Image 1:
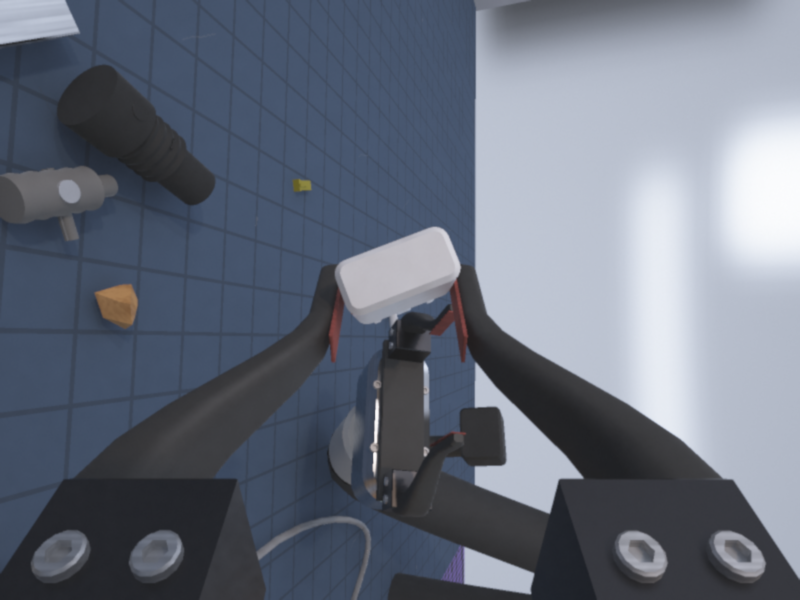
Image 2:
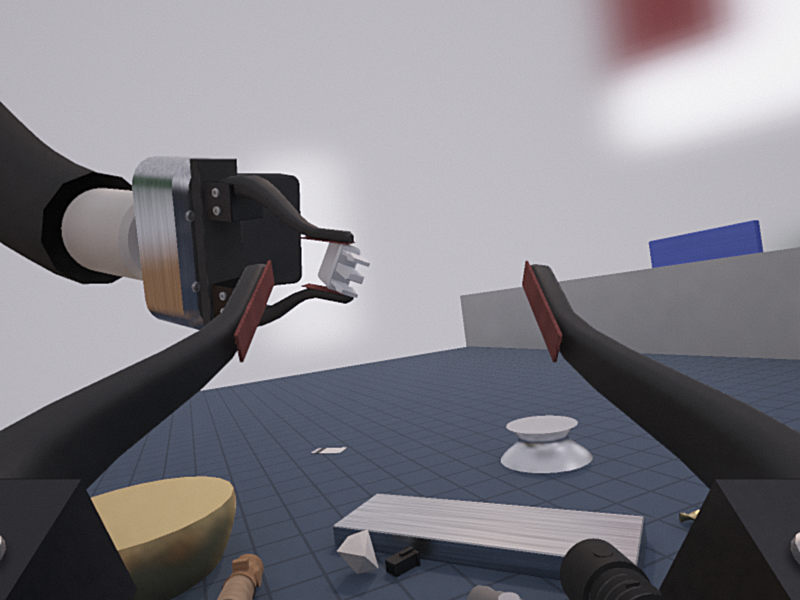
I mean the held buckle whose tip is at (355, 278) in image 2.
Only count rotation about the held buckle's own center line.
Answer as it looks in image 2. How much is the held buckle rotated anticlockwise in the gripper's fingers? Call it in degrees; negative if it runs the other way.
-21.2
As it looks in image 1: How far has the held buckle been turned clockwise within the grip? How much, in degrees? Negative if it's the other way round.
-21.2
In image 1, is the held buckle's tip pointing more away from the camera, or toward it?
away
